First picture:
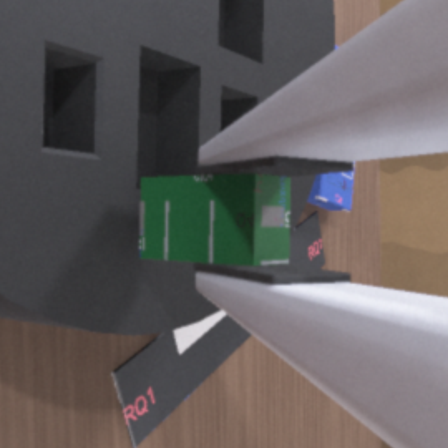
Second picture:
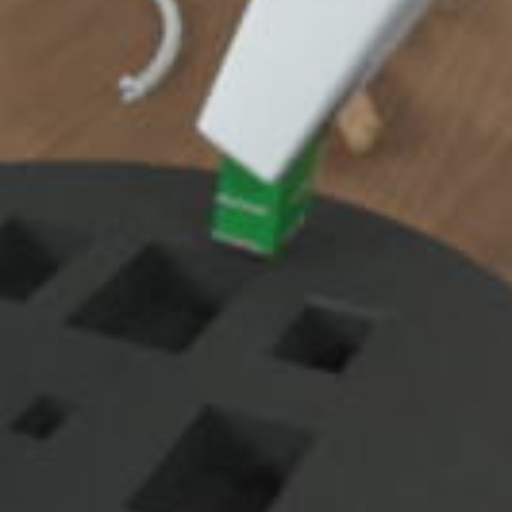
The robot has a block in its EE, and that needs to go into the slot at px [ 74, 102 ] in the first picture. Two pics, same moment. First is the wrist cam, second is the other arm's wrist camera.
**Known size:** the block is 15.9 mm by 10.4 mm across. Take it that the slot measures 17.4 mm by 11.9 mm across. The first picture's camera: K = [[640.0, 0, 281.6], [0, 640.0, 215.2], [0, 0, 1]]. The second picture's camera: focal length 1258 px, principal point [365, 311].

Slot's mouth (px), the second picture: [323, 333]
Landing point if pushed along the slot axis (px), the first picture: [144, 218]
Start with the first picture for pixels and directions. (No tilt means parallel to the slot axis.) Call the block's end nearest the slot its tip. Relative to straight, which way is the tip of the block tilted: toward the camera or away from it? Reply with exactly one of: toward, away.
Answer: away
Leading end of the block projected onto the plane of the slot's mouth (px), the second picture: [261, 247]
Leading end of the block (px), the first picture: [159, 218]
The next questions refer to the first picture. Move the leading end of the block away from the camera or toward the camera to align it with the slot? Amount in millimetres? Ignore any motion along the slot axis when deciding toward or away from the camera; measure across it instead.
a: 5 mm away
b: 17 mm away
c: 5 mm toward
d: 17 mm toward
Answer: d
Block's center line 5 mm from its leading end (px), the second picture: [265, 199]
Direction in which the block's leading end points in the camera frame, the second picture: [-0.16, 0.82, 0.55]
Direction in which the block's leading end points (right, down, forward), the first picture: [-0.81, -0.01, 0.59]
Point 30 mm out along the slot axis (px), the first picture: [208, 89]
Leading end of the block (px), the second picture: [261, 225]
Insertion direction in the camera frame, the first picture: [-0.86, -0.02, 0.50]
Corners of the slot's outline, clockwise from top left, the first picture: [49, 46], [100, 62], [98, 154], [46, 147]
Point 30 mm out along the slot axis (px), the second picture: [335, 152]
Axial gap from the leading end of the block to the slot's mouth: 4 mm
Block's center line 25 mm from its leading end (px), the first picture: [256, 219]
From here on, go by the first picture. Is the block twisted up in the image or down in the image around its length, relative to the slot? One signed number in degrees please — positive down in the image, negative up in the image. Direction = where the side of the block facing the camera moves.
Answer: 0
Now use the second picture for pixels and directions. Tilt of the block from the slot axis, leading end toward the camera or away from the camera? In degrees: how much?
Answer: Away, 2°
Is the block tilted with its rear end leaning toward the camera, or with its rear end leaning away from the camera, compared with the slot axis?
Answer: Toward
